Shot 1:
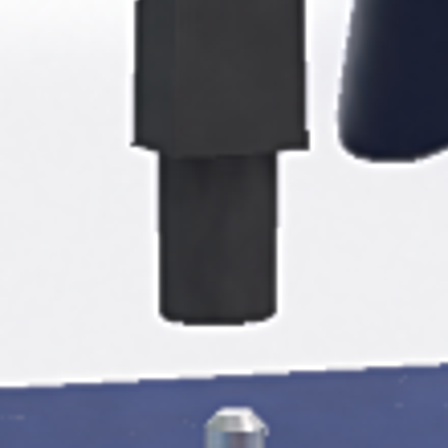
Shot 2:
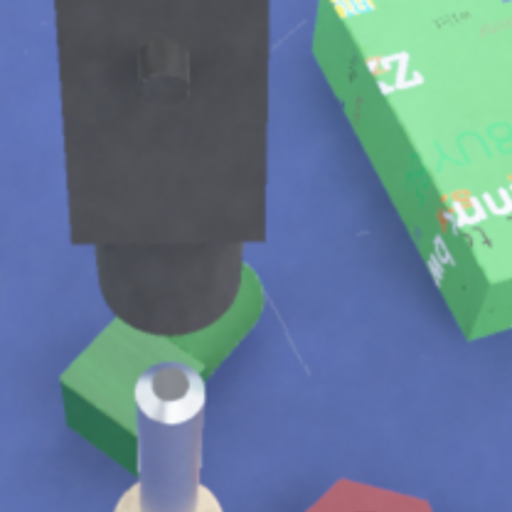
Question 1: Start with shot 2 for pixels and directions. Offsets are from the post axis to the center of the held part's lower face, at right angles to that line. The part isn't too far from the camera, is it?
Yes, it is.

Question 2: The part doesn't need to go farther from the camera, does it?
No, it doesn't.

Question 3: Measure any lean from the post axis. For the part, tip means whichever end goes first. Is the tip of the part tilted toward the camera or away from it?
away

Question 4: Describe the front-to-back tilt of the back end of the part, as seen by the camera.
Leaning toward the camera

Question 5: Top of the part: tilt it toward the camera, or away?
Away
